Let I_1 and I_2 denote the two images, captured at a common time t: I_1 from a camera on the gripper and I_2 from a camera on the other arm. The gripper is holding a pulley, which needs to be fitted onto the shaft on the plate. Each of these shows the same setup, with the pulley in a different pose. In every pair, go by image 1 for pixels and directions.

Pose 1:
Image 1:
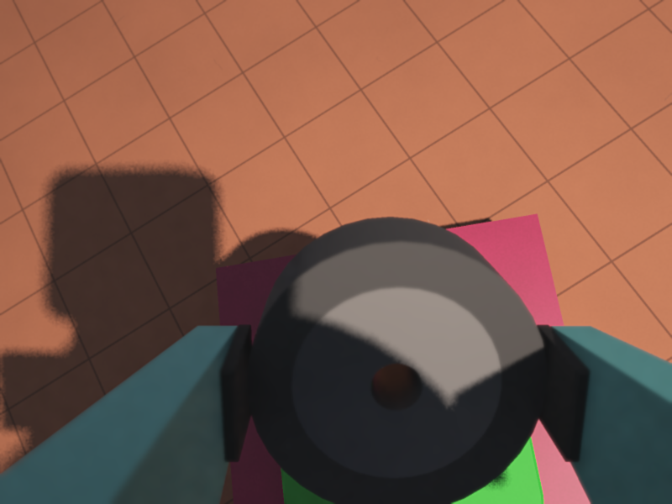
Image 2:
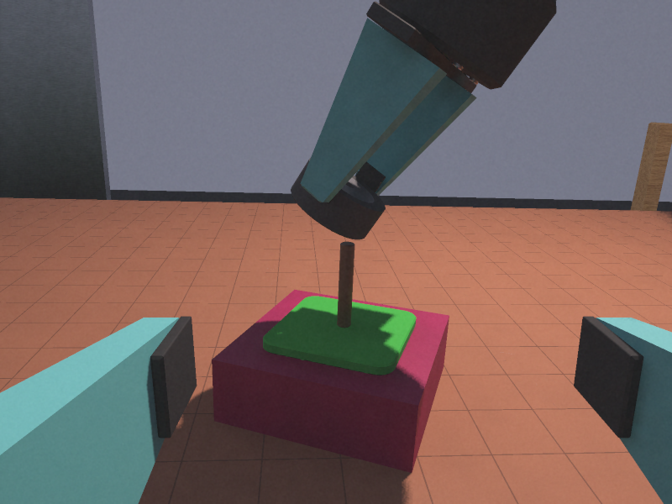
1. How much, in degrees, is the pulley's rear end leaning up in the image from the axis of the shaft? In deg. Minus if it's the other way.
-30
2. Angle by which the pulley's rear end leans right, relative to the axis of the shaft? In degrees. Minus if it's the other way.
8
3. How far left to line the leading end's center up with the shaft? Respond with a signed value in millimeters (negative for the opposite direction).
1.3
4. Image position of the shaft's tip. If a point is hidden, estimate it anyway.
[386, 408]
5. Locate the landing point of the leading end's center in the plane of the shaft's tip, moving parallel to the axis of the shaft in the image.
[391, 346]

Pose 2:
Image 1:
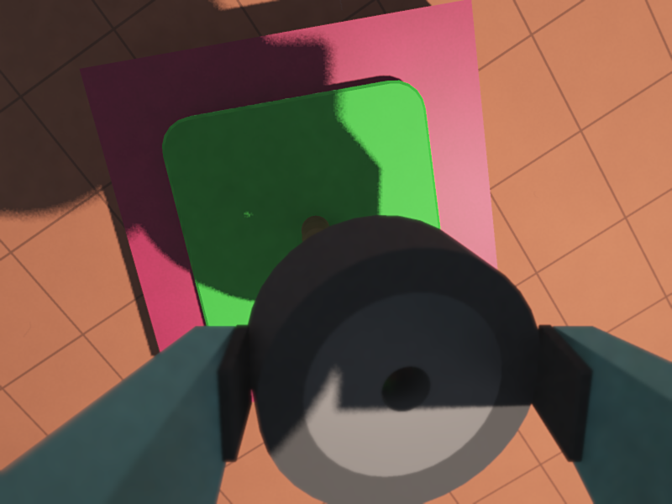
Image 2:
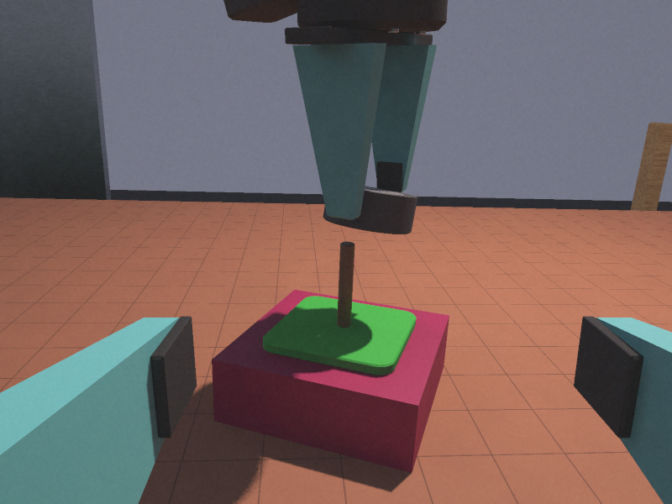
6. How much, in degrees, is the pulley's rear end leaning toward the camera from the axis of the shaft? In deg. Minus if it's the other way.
-5
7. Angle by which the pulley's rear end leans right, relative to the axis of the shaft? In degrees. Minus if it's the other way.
9
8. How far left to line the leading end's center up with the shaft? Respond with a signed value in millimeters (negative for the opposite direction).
6.7
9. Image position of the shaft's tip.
[324, 286]
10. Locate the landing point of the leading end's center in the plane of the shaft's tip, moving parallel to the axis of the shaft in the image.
[365, 316]
